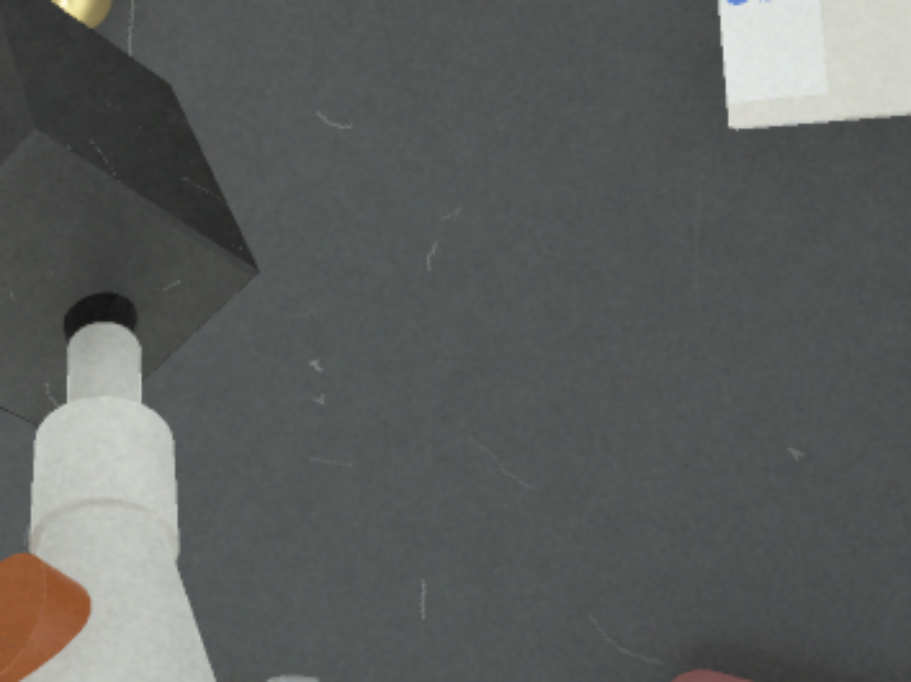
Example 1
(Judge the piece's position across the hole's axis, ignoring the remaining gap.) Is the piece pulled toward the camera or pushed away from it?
pushed
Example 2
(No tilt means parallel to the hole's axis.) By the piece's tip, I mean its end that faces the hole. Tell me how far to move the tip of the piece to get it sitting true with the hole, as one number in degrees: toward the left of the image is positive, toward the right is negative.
12°
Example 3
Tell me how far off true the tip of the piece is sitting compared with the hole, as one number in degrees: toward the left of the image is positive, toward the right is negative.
-12°
